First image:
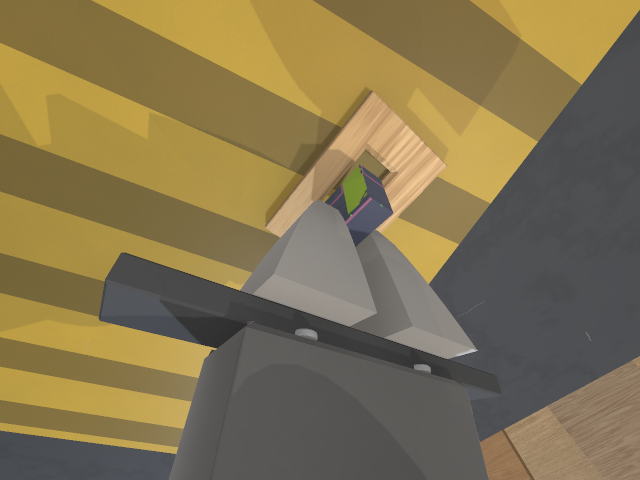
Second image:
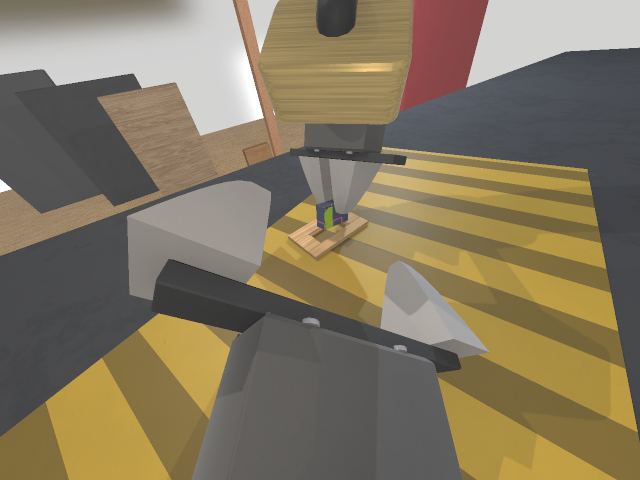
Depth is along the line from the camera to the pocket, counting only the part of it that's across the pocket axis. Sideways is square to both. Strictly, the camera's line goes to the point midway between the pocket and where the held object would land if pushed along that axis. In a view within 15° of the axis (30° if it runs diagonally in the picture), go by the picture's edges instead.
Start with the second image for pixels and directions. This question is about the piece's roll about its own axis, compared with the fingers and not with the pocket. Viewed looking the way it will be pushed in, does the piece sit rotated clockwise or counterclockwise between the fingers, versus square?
clockwise

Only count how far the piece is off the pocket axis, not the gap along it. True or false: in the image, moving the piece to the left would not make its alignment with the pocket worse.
True

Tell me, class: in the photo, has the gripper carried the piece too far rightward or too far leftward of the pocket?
It has carried it too far rightward.

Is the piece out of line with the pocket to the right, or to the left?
right

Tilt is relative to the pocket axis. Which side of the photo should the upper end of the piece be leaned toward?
The left.

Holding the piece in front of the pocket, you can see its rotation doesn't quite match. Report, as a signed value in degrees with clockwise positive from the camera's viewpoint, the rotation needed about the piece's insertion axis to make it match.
+3 degrees

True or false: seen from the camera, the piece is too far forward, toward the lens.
True

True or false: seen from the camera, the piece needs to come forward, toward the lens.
False

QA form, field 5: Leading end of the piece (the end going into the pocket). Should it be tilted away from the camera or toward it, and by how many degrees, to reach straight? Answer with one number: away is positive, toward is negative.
13°

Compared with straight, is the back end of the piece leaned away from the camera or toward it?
Away from the camera
